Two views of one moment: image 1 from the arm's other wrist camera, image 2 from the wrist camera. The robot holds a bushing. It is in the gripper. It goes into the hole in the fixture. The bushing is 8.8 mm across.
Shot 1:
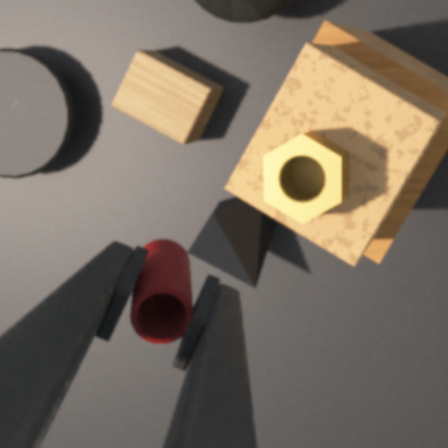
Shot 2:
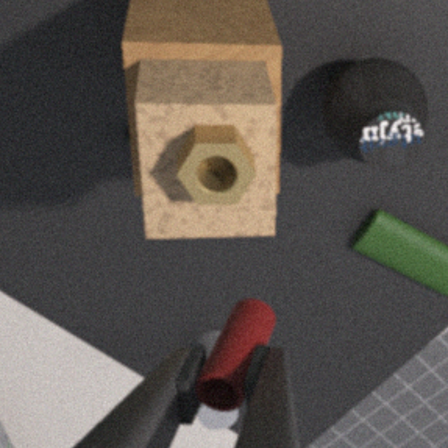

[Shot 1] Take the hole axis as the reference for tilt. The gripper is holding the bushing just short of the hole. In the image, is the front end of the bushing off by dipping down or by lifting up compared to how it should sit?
up
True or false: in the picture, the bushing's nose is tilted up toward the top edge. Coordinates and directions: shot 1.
True
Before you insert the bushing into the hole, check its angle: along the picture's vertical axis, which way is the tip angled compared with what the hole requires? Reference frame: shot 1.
Up
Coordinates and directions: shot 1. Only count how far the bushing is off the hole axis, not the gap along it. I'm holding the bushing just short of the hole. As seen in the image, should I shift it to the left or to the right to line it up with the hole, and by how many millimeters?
To the right, 8 mm
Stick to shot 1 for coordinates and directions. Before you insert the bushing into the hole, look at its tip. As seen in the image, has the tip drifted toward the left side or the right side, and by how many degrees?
The left side, 18 degrees
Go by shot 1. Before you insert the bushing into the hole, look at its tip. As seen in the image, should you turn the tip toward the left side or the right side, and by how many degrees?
The right side, 18 degrees
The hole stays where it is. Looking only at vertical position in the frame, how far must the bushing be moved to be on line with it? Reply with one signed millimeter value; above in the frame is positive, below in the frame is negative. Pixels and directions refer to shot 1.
+5 mm
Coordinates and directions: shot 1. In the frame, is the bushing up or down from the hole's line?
It's down from the line in the frame.
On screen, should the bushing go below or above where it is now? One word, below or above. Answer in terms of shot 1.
above
